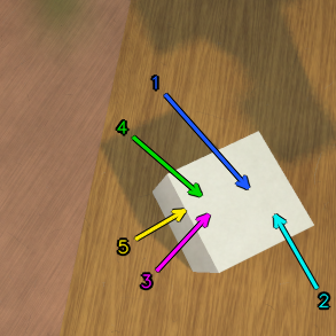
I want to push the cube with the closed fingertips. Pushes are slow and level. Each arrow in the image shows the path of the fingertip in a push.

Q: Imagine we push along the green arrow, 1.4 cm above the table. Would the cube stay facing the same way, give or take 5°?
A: Yes.
